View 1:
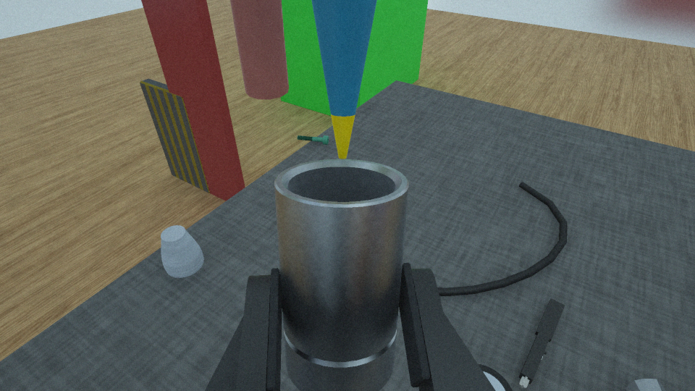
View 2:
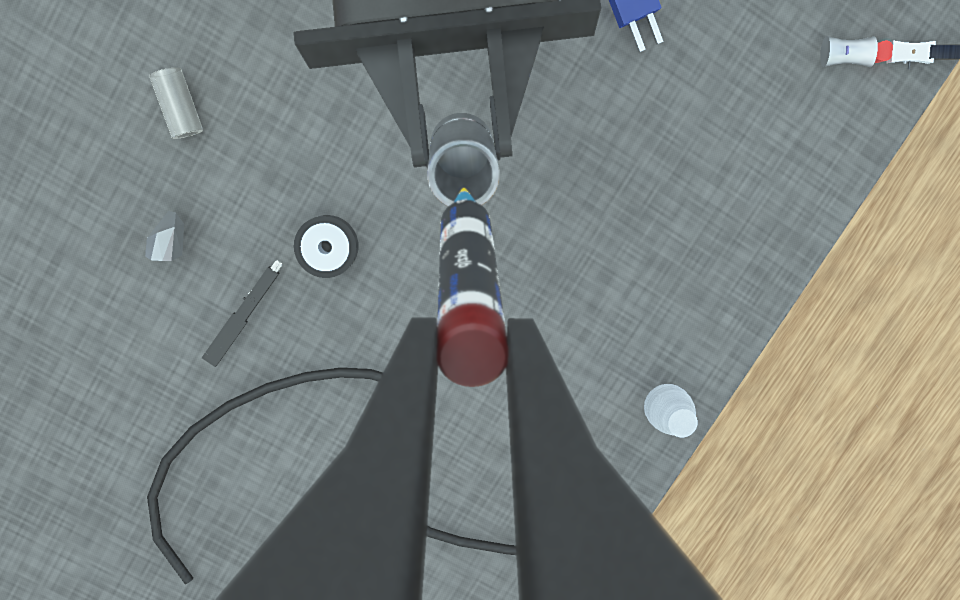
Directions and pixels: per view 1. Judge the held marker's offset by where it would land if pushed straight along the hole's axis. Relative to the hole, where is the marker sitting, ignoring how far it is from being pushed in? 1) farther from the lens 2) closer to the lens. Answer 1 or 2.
1
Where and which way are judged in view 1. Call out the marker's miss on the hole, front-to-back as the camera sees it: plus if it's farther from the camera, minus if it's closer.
+5 mm
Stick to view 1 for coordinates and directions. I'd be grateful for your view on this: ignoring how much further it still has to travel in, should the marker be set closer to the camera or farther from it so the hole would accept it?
closer
